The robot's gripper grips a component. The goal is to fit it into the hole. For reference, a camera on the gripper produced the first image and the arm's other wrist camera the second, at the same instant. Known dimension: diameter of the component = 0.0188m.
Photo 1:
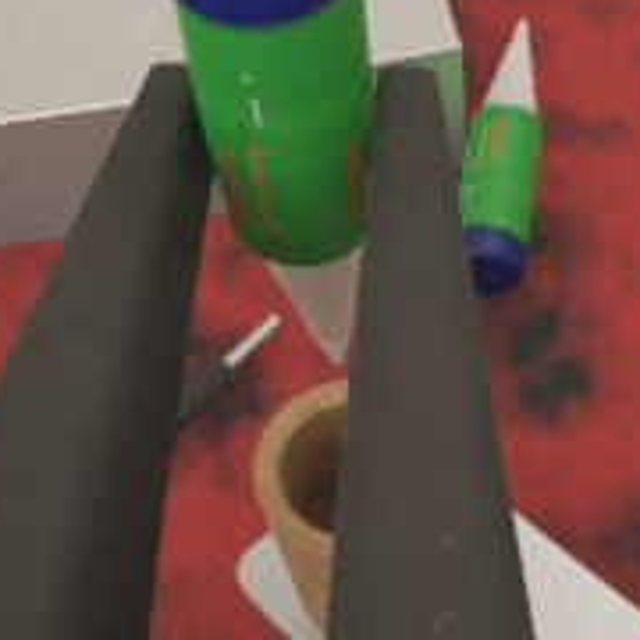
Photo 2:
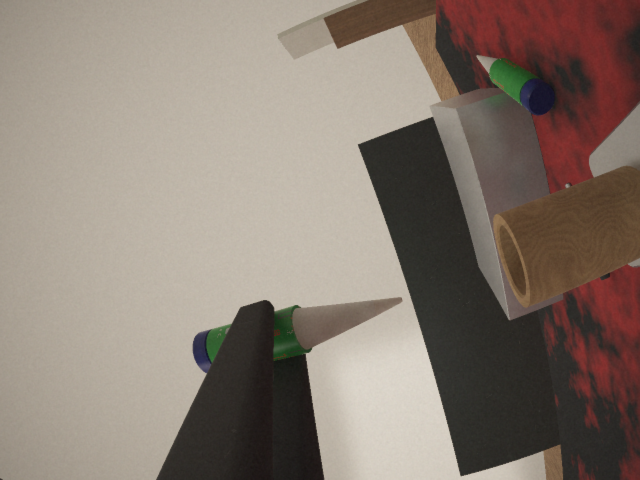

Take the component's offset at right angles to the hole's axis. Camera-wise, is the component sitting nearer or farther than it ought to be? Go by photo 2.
nearer
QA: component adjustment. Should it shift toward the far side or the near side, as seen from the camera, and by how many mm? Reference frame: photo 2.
Far side, 2 mm
